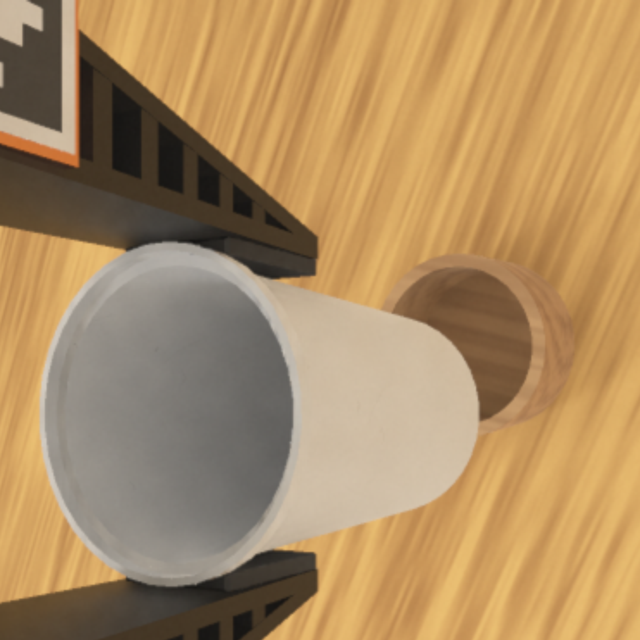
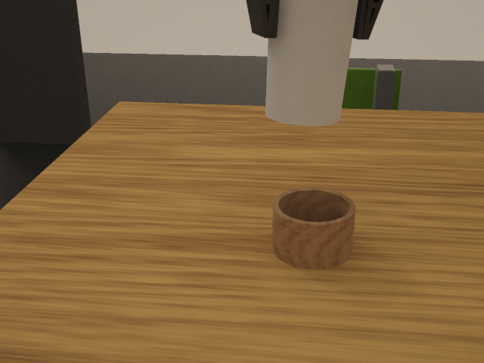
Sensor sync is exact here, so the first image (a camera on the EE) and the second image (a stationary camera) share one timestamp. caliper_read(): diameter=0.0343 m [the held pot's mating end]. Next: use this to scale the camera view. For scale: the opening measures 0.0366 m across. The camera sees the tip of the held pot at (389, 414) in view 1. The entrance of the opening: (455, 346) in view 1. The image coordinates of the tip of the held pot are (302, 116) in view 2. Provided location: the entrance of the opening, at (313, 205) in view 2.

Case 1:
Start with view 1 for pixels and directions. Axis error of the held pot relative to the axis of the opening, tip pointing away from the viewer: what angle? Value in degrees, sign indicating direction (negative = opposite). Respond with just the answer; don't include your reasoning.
-2

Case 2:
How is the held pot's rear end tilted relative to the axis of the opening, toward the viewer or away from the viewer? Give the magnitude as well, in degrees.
Away, 2°

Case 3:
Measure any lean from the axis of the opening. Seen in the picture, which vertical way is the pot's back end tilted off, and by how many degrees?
Up, 5°

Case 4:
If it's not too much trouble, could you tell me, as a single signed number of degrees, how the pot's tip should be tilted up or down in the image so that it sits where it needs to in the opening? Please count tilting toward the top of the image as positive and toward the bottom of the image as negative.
+5°

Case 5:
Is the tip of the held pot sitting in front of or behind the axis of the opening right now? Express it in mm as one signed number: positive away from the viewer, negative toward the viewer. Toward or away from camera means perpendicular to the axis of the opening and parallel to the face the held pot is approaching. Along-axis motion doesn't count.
-6.8

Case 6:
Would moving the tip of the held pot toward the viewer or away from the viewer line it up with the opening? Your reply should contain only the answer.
Away

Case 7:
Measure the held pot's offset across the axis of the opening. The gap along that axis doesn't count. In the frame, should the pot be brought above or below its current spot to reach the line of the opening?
Above

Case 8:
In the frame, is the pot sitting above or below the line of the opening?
Below

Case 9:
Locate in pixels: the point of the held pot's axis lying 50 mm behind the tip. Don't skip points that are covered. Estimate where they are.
(202, 414)

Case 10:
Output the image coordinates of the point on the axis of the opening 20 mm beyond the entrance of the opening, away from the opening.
(420, 348)

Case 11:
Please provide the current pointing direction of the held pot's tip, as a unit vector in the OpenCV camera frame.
[0.47, 0.00, 0.88]

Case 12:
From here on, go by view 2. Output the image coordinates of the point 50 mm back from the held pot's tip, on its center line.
(313, 3)

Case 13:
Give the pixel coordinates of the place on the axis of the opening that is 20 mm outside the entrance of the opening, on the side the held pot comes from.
(315, 169)

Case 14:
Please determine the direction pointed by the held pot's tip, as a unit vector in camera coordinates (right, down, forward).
[-0.06, 0.93, 0.35]

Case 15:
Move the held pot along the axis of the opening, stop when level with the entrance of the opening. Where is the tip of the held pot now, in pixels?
(299, 215)

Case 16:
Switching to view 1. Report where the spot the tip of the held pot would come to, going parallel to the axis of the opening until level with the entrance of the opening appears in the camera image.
(489, 395)

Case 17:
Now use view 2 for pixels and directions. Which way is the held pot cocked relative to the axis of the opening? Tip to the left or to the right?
Left
